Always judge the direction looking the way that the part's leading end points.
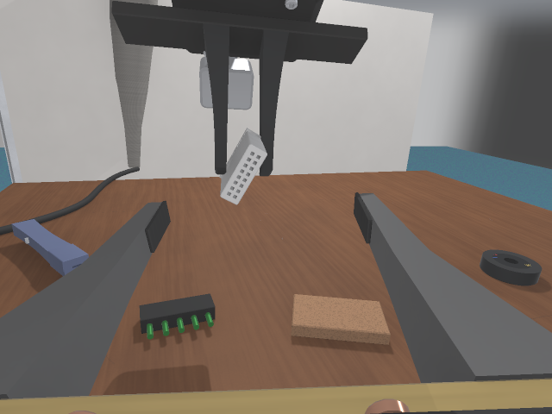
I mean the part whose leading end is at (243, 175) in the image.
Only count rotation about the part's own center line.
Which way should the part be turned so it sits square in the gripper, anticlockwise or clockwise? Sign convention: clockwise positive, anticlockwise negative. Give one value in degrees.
26.9
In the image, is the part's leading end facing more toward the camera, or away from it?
toward
